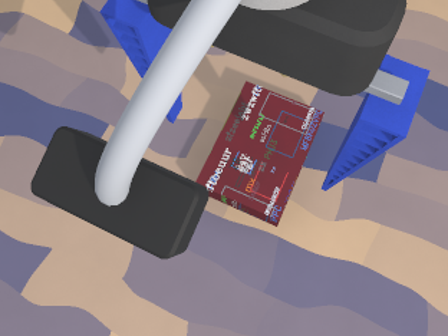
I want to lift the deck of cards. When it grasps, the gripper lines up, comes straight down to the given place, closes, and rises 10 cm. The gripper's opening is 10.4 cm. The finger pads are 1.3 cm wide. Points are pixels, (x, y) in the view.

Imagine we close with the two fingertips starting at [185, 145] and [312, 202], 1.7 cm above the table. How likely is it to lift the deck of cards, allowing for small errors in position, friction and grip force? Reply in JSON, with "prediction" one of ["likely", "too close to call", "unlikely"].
{"prediction": "too close to call"}
